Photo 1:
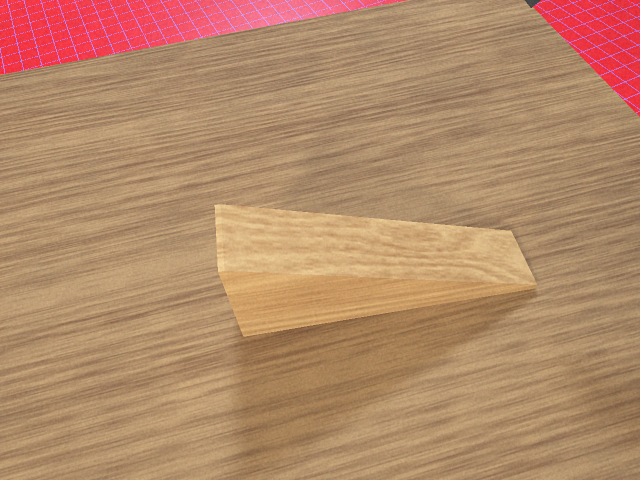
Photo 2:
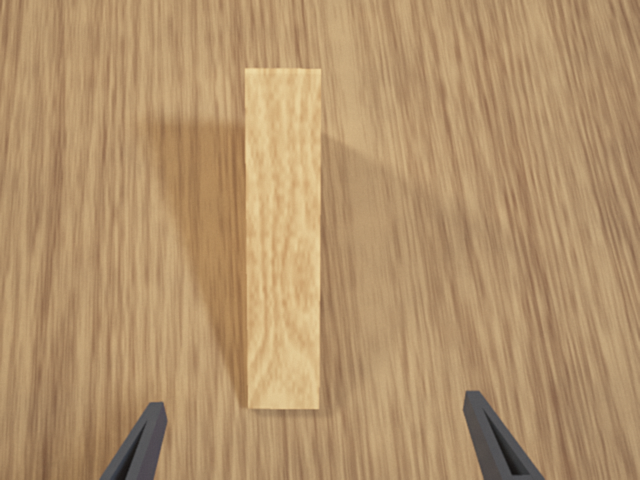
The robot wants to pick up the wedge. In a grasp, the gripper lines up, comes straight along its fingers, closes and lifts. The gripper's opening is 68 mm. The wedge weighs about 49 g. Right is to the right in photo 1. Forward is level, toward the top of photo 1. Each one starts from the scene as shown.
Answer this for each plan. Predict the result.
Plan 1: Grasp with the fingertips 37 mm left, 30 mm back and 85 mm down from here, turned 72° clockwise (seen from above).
A finger hits the wedge on the way in.
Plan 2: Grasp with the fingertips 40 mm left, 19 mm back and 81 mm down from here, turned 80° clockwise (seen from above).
A finger hits the wedge on the way in.
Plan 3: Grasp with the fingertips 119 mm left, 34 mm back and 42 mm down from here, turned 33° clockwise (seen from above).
It slips out of the fingers as they lift.
